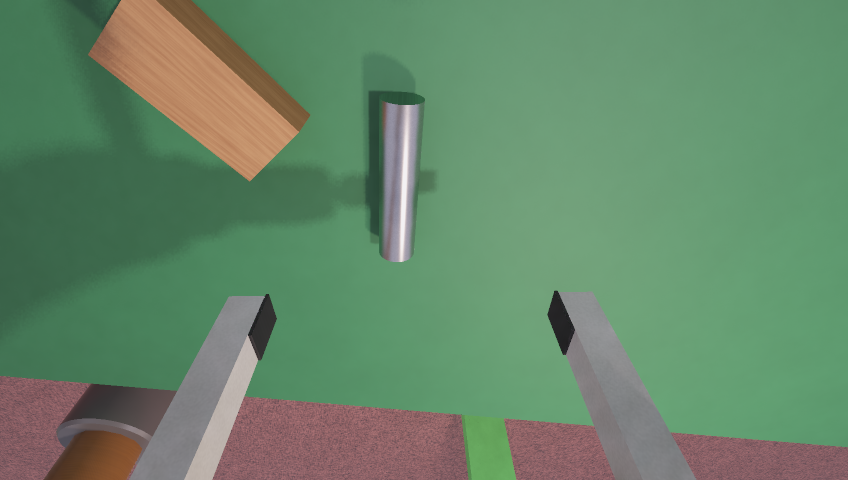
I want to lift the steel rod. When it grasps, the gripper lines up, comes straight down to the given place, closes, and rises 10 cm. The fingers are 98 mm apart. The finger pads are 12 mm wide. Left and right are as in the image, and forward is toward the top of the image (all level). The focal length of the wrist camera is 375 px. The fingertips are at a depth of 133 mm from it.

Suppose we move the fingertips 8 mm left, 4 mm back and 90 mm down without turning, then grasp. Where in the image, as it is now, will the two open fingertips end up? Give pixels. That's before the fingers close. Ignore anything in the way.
[308, 191] and [486, 190]

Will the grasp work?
No

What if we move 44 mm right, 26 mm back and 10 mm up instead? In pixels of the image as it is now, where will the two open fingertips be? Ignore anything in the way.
[401, 372] and [660, 367]

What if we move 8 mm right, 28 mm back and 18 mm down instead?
[320, 320] and [543, 317]

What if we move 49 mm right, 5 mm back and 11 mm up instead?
[414, 336] and [698, 331]

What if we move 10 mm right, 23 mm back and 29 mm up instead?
[294, 421] and [592, 414]

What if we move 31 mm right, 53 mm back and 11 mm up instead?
[371, 414] and [604, 409]

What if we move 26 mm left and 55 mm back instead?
[242, 396] and [466, 391]

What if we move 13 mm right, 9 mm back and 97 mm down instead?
[349, 191] and [519, 190]

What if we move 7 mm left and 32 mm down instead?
[279, 250] and [511, 248]
